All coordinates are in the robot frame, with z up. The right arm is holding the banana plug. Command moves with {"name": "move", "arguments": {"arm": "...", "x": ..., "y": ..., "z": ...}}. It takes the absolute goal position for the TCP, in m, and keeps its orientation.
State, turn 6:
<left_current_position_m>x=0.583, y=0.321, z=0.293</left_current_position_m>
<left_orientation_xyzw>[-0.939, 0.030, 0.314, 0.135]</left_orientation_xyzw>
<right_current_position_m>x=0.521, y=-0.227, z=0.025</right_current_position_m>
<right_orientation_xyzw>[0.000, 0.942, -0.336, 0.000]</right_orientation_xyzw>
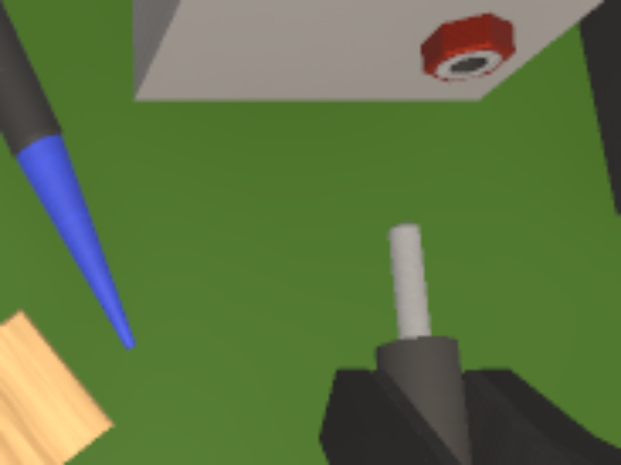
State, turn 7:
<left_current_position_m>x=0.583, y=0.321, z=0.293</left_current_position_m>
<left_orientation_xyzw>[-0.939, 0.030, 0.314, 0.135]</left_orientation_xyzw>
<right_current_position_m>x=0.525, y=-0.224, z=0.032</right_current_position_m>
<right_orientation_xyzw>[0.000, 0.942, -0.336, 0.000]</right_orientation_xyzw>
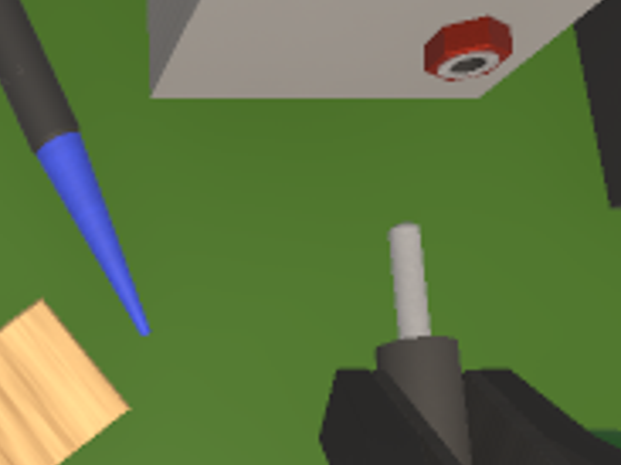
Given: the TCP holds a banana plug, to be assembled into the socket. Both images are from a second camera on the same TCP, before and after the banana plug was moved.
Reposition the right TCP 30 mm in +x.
{"name": "move", "arguments": {"arm": "right", "x": 0.555, "y": -0.224, "z": 0.032}}
